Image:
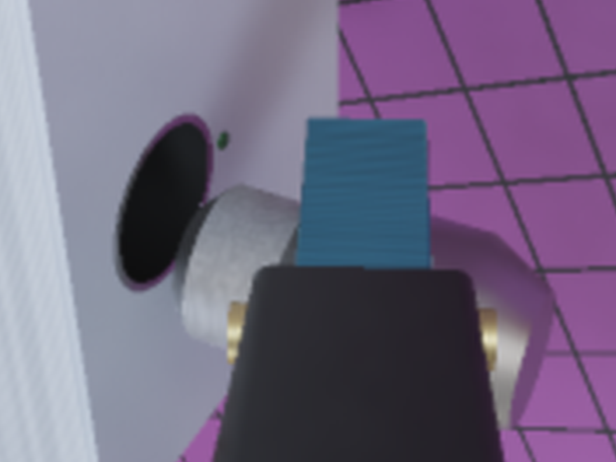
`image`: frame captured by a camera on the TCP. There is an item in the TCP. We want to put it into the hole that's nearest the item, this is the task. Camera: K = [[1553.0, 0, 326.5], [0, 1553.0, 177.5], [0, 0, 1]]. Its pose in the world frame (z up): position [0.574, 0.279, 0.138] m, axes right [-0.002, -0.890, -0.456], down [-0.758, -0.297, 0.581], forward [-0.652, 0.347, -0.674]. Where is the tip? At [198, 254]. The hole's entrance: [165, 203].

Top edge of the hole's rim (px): [194, 124]
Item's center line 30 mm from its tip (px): [467, 339]
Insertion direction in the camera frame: [-0.89, -0.30, 0.35]
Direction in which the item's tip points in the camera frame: [-0.92, -0.27, 0.30]
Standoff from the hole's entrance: 3 mm
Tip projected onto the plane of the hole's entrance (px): [174, 245]
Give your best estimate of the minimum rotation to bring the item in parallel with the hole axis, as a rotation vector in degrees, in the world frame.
[-4, 0, 0]
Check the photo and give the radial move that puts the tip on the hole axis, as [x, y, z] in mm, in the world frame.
[6.7, 0.0, 0.9]
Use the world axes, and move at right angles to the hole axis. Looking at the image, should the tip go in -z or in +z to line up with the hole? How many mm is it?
+z, 1 mm
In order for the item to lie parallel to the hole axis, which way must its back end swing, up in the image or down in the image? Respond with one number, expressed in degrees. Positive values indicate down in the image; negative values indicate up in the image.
2
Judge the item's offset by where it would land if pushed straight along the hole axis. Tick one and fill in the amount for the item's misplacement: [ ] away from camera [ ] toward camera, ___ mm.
Away from camera, 6 mm
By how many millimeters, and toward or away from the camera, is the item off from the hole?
6 mm away from the camera.
